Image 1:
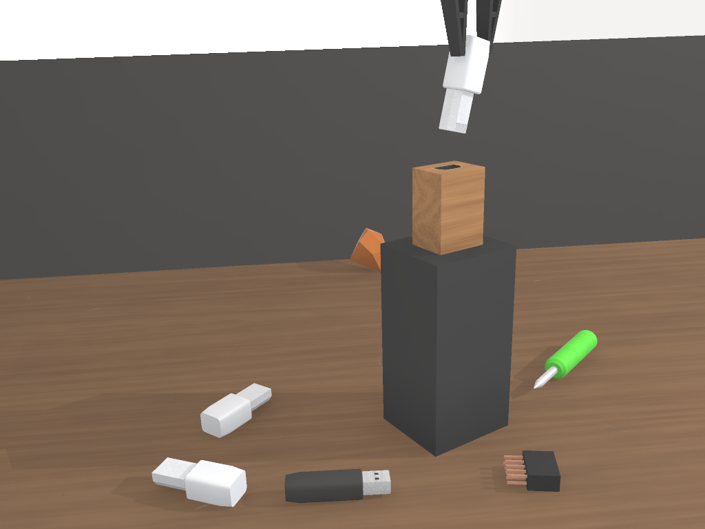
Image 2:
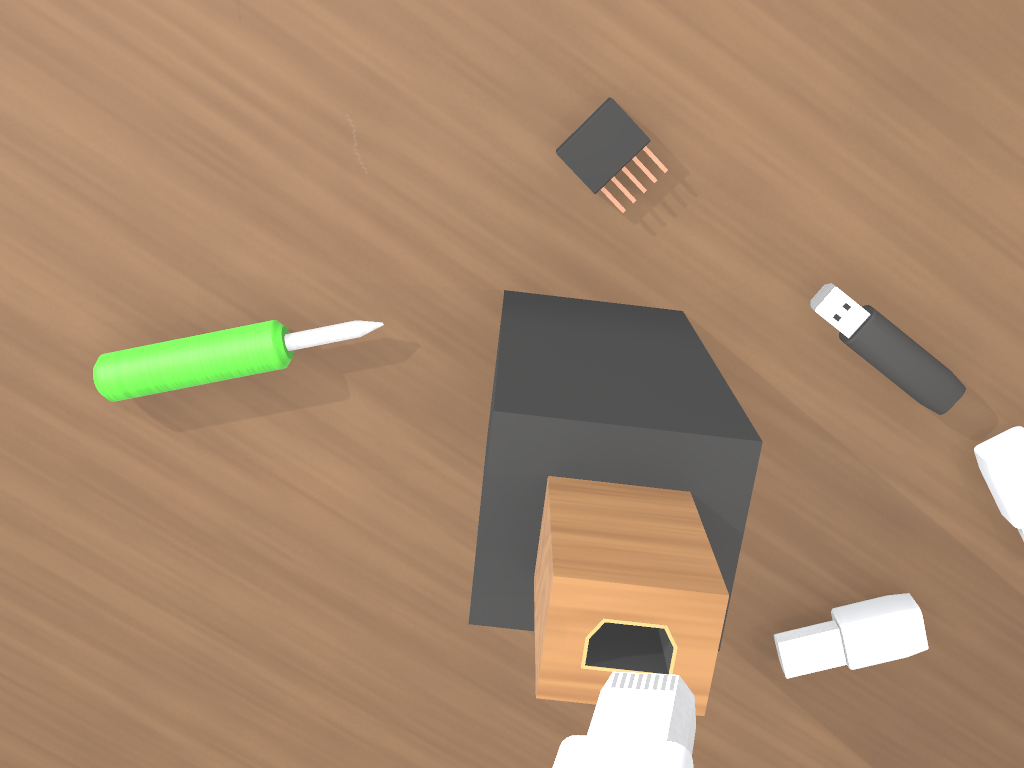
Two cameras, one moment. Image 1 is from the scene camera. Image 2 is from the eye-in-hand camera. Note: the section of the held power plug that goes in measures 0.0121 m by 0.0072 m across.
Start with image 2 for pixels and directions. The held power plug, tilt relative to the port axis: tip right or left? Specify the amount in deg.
right, 13.1 deg
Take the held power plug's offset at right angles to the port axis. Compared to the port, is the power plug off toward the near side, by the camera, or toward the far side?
Toward the near side, 2.8 mm.
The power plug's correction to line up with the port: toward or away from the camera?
Away
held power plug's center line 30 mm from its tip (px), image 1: x=467, y=61
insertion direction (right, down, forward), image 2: [0.01, -0.31, 0.95]
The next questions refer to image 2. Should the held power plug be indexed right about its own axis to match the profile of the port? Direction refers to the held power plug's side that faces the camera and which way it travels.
yes
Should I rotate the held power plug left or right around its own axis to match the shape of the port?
right
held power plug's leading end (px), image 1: x=453, y=131
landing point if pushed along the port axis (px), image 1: x=452, y=168
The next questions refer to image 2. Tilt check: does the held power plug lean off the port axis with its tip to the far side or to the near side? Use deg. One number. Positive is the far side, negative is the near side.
4.7
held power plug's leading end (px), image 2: x=647, y=697
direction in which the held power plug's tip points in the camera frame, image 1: [-0.17, 0.96, 0.20]
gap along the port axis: 16.4 mm
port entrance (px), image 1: x=448, y=167
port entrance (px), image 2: x=630, y=647
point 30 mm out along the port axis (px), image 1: x=449, y=99
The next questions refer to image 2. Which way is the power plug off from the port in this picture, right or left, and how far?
Right, 1.1 mm
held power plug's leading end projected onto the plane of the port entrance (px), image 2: x=634, y=629
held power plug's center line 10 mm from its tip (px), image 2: x=637, y=742
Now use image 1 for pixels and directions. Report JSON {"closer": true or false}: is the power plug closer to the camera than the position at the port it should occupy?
{"closer": true}
